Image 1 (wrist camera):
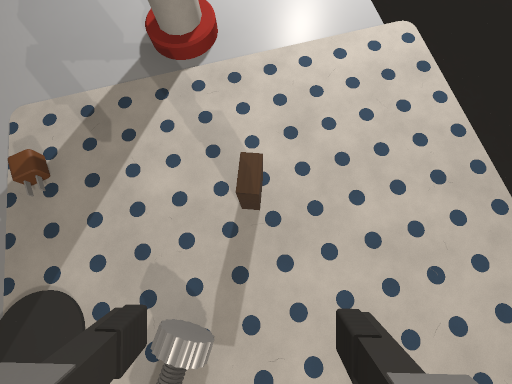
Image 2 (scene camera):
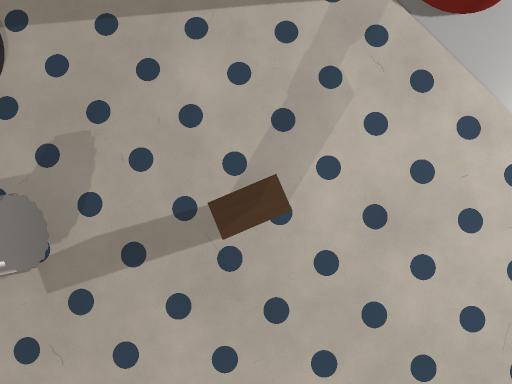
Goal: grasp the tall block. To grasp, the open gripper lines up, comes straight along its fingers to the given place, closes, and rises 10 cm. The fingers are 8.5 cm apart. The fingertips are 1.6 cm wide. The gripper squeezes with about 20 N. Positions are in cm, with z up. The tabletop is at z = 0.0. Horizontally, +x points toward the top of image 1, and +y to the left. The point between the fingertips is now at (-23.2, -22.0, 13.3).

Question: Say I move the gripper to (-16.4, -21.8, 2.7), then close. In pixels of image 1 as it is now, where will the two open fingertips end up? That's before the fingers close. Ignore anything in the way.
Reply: (204, 218) and (295, 219)

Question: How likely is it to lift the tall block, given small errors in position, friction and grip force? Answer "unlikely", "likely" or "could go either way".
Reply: unlikely
